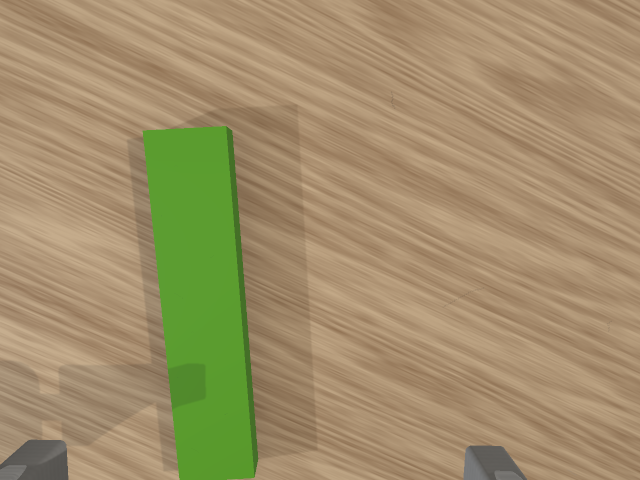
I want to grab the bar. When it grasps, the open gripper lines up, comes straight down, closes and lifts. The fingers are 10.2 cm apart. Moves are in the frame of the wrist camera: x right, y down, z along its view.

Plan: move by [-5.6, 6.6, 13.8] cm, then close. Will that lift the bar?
Yes

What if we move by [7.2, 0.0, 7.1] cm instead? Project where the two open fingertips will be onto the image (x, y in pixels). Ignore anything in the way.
[338, 378] and [570, 381]

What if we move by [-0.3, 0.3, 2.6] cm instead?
[109, 436] and [424, 440]
